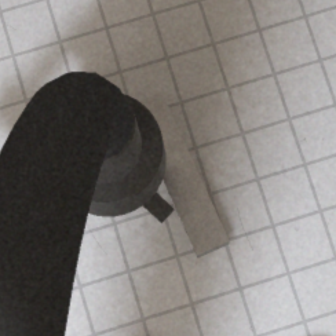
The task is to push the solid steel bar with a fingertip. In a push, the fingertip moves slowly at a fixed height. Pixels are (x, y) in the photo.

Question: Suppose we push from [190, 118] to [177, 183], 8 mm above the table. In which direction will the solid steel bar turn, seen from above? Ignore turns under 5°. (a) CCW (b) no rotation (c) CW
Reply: a
